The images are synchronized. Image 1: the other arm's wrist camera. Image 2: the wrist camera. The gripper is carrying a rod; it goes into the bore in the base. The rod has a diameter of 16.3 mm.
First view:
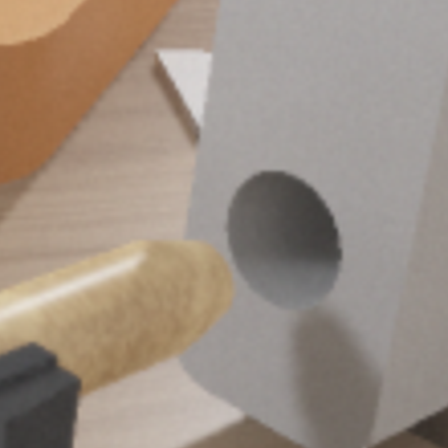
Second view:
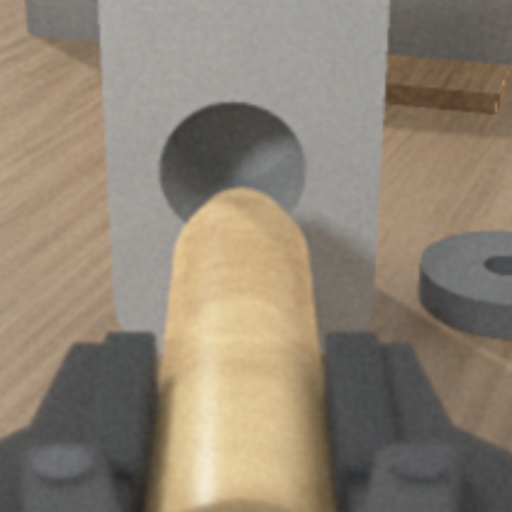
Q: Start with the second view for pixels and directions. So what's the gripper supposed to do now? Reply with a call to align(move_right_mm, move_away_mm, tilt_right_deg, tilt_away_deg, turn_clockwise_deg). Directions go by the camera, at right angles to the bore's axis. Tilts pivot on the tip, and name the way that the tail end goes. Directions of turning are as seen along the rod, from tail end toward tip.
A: align(-1.2, -0.2, 0, 0, 0)
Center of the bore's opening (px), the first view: (282, 240)
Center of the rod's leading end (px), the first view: (202, 280)
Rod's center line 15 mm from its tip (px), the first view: (128, 309)
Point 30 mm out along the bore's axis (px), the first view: (143, 296)
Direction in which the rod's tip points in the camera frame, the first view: [0.71, -0.25, 0.66]
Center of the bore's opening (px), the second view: (232, 172)
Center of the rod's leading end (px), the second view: (241, 229)
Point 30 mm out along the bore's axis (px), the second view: (231, 263)
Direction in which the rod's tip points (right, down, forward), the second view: [0.00, -0.46, 0.89]
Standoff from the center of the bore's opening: 19 mm
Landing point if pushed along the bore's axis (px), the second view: (241, 174)
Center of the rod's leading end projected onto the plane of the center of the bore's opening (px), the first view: (288, 245)
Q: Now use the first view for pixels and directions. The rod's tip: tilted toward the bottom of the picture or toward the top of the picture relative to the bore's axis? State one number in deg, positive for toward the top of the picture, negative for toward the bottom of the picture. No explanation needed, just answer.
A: 0
